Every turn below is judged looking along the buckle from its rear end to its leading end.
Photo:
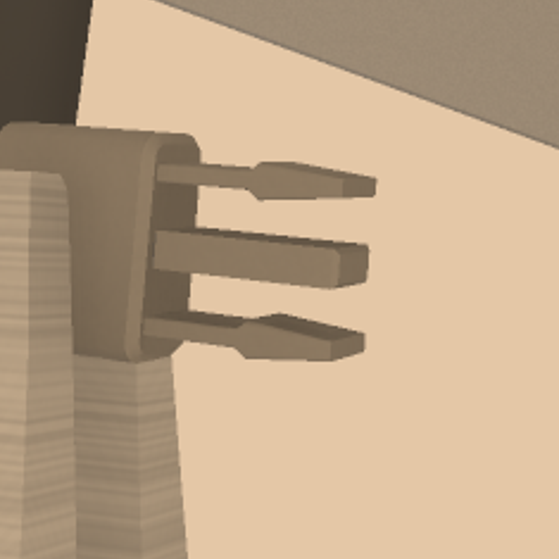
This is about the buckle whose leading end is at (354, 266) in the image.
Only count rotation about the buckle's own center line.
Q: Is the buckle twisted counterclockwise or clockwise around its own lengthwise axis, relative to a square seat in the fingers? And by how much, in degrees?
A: clockwise, 5 deg
